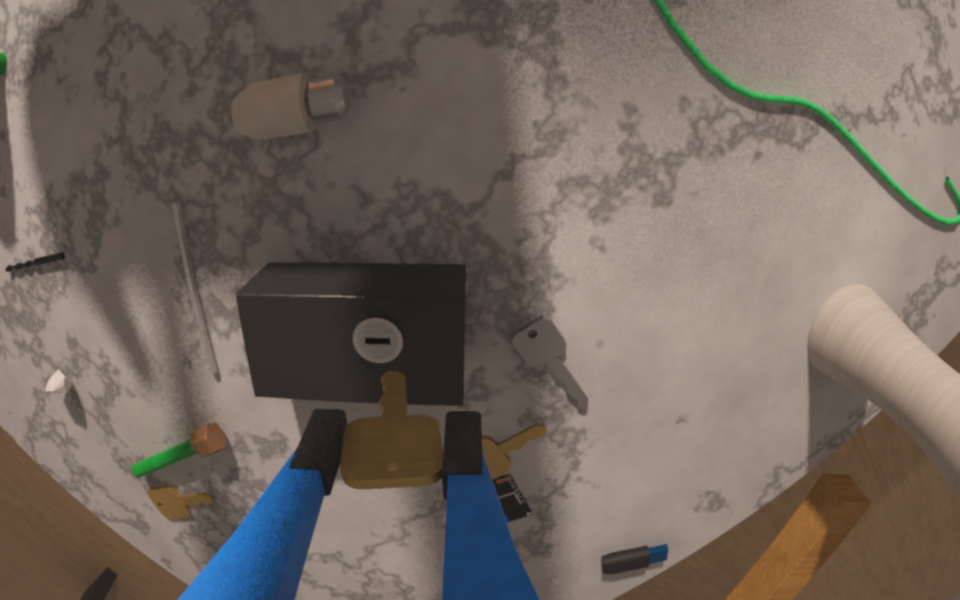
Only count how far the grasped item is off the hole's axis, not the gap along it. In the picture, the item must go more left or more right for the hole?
More left
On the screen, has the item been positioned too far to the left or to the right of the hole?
It has been positioned too far to the right.
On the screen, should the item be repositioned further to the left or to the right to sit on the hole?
It should be repositioned further to the left.
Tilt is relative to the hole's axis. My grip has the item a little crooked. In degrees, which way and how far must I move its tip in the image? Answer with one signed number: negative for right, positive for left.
-7°
